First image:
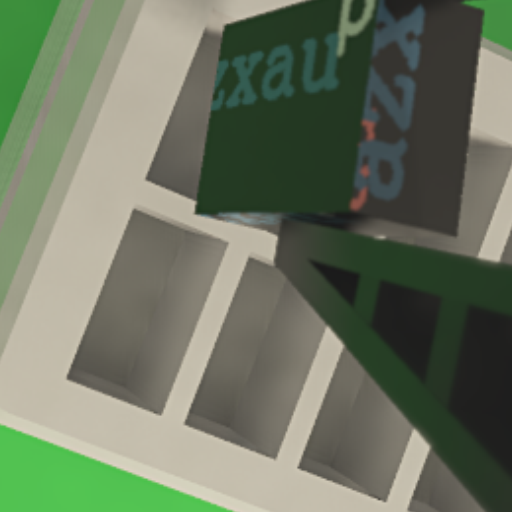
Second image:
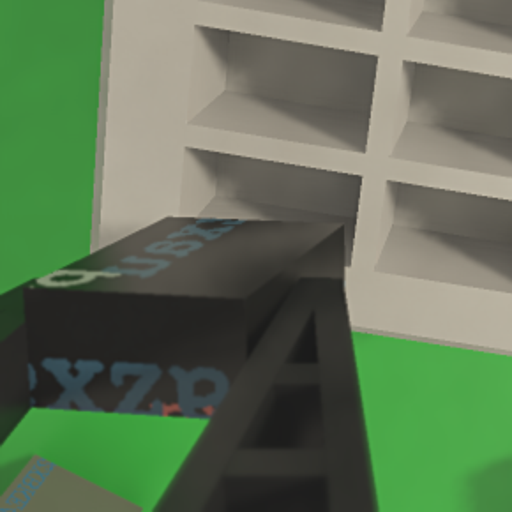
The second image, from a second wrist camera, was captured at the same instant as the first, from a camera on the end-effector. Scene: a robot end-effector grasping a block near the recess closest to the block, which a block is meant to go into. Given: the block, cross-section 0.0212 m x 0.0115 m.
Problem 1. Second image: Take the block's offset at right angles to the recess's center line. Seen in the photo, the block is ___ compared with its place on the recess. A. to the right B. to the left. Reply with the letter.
A
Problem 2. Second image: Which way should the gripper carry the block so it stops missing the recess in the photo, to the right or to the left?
It should carry it to the left.
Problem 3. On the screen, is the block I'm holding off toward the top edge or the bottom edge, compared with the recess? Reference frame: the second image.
bottom
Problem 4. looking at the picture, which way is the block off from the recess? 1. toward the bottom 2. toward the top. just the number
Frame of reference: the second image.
1
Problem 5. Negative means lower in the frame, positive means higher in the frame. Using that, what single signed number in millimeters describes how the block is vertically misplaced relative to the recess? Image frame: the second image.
-1.7 mm
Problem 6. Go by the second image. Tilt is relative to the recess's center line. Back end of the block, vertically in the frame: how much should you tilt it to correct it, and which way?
9°, down
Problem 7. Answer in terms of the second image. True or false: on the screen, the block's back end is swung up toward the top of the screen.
True
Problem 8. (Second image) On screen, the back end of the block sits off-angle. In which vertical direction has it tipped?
Up
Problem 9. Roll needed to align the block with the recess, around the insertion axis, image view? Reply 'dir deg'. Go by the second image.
cw 10
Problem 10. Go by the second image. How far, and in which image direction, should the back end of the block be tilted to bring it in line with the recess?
7° to the right
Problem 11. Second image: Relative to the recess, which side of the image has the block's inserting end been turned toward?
Right
